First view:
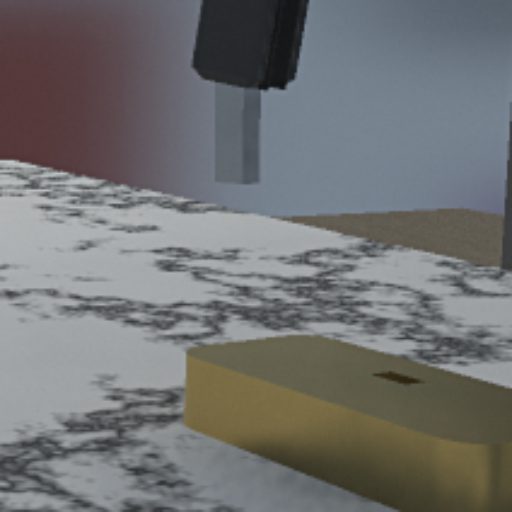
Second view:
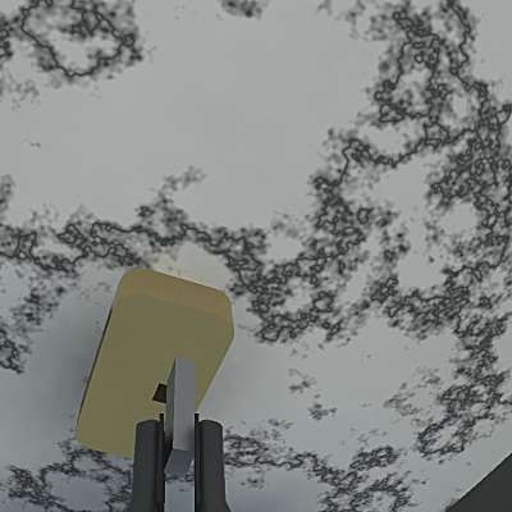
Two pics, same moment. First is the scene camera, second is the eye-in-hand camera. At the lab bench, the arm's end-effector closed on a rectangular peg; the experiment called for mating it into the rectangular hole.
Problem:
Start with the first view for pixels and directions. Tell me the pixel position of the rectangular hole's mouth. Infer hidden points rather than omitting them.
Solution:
(398, 378)
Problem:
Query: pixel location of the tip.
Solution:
(237, 182)
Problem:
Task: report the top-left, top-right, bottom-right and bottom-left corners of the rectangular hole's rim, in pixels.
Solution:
(370, 374), (390, 371), (425, 381), (405, 384)
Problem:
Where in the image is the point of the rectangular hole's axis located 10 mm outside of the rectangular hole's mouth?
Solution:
(401, 321)
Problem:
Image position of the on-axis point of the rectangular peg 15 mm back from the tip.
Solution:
(237, 103)
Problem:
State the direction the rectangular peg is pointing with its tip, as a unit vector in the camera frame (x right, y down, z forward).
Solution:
[0.01, 1.00, 0.07]
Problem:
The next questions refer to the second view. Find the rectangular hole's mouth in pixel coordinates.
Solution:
(162, 393)
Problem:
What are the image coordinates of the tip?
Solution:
(180, 371)
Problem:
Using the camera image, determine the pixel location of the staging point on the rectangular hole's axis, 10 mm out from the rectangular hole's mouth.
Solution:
(161, 416)
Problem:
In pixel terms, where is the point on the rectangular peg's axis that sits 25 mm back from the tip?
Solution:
(179, 453)
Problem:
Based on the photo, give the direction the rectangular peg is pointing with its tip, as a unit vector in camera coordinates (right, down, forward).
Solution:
[0.00, -0.54, 0.84]
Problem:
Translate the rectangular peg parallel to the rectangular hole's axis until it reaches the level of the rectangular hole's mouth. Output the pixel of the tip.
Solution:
(182, 296)
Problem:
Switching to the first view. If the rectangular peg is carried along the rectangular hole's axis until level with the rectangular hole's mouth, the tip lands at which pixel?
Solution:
(230, 338)
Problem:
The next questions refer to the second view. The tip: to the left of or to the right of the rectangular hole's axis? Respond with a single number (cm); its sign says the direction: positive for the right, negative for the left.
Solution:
0.4
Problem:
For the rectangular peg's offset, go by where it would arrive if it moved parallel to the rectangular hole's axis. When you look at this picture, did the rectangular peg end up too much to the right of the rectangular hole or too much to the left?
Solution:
right
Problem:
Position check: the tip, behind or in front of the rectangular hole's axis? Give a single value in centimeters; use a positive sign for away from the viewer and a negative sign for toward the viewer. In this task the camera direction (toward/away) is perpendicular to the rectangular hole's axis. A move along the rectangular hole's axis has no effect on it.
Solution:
-3.7
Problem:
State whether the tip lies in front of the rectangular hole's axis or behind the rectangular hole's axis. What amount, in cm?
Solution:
in front, 3.7 cm
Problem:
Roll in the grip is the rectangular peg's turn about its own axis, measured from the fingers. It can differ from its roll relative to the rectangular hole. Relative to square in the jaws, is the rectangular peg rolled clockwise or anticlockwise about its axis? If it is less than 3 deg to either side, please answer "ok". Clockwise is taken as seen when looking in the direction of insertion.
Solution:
clockwise
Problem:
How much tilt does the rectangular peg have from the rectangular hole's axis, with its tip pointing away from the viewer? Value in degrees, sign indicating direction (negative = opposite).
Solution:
2.8
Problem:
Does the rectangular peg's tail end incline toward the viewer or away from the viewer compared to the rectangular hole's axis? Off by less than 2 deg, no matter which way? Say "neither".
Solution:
toward
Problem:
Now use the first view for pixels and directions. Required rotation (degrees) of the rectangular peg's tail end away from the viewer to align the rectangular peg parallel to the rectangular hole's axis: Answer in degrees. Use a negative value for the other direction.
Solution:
-1.6
